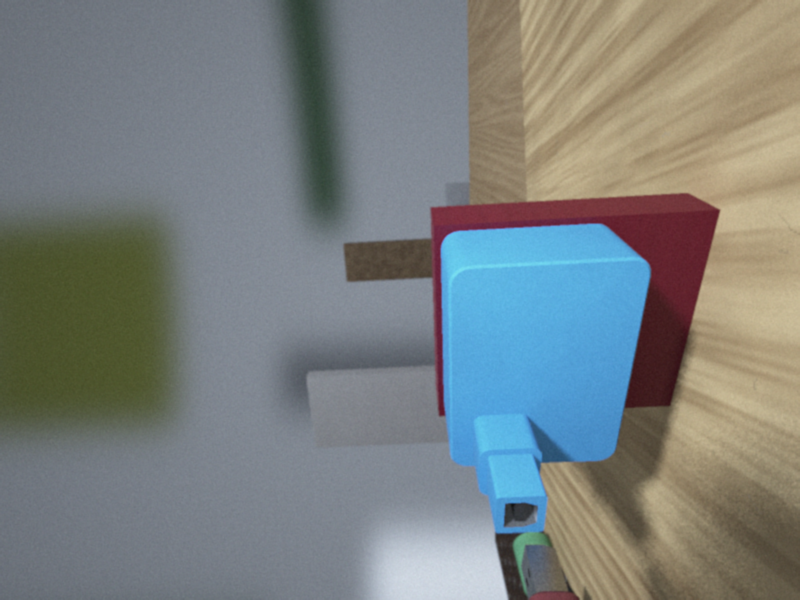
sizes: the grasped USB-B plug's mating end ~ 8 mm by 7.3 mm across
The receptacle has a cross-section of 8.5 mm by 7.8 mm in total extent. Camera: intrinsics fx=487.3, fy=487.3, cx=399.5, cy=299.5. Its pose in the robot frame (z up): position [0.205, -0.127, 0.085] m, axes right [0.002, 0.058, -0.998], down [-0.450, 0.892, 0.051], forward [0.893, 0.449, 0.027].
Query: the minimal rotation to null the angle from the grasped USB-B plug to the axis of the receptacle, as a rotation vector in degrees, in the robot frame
[0, 0, 0]
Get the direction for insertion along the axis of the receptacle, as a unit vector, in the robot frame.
[1.00, -0.02, 0.00]
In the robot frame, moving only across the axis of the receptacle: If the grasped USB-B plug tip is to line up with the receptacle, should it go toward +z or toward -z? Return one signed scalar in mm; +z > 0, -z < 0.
3.8
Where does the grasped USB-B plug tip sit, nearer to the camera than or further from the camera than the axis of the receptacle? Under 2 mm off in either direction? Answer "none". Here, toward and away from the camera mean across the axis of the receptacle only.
further
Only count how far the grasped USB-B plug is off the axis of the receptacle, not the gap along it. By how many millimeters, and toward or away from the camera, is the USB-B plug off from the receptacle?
10.1 mm away from the camera.
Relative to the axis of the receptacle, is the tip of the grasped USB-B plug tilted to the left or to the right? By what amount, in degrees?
0°
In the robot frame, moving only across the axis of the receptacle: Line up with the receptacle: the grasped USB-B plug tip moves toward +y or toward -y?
-y
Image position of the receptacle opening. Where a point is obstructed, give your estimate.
(520, 515)
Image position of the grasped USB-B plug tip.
(538, 554)
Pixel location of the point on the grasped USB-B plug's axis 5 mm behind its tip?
(543, 575)
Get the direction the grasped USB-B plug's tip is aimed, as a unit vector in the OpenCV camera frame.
[0.01, -0.47, 0.88]
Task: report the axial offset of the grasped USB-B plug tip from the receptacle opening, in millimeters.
3.7 mm
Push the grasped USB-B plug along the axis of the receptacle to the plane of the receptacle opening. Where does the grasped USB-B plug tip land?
(534, 540)
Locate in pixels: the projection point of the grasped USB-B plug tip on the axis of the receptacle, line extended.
(524, 528)
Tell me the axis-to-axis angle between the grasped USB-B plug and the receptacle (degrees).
0°
